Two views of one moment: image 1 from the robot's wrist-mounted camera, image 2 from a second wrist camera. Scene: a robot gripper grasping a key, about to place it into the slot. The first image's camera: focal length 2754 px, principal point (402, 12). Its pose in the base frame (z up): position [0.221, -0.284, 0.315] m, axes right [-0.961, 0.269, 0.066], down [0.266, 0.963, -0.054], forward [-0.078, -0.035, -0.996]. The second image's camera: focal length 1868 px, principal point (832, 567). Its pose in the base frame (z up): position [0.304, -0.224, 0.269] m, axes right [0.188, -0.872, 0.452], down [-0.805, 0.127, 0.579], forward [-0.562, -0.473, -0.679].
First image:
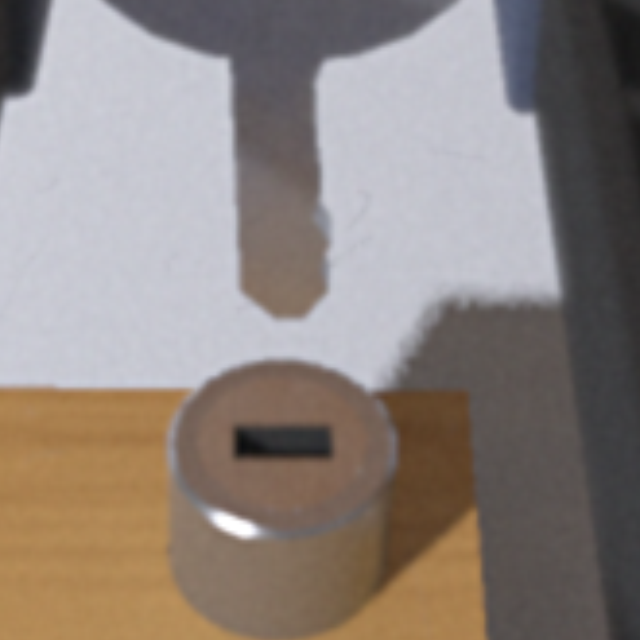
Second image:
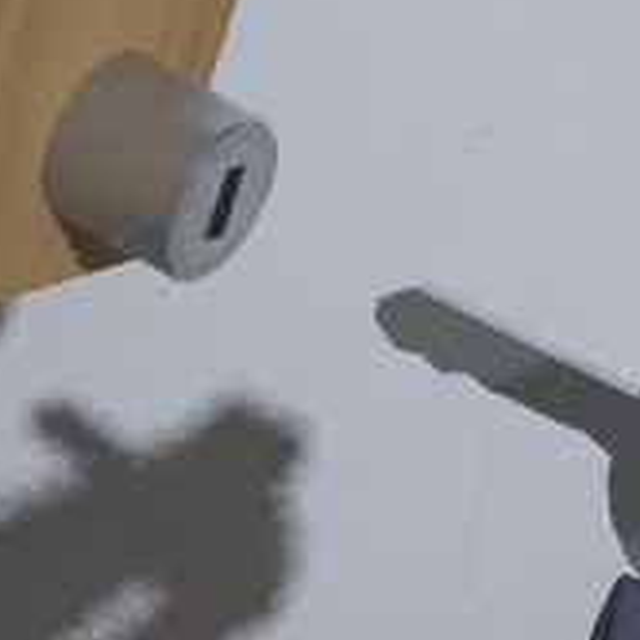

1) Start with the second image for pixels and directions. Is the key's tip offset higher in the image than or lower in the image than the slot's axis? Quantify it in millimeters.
Lower, 1.2 mm
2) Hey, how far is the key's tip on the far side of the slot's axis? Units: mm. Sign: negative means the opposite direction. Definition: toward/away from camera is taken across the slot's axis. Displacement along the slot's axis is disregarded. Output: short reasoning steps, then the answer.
The second image: leading end at (383, 305), slot at (224, 202)
The first image: leading end at (289, 305), slot at (282, 442)
Let g be the gap along the axis, d the offset away from the second image's camera, and s the offset downward in the second image
s ≈ 1.2 mm
In the second image it looks 16.3 mm out along the axis: 0.91 g + 0.41 d = 16.3
In the first image it looks 9.6 mm out along the axis: 0.63 g + 0.73 d - 0.28 s = 9.6
Solving: g = 19.3 mm, d = -3.0 mm
Answer: -3.0
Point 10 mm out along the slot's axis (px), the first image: (286, 356)
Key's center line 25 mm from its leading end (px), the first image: (283, 49)
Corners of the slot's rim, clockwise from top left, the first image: (232, 424), (332, 425), (333, 460), (232, 459)
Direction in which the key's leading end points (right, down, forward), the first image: [-0.01, 0.74, 0.67]
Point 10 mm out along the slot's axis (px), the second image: (315, 252)
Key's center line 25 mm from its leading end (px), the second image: (621, 424)
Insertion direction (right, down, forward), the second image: [-0.87, -0.49, 0.05]
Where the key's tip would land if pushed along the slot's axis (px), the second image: (207, 207)
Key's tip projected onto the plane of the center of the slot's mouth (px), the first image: (282, 474)
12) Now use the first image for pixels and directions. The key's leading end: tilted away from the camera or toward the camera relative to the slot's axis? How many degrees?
0°
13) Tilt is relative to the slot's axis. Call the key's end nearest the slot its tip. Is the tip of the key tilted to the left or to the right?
The tip is tilted to the right.
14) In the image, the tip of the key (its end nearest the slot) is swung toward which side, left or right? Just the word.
right
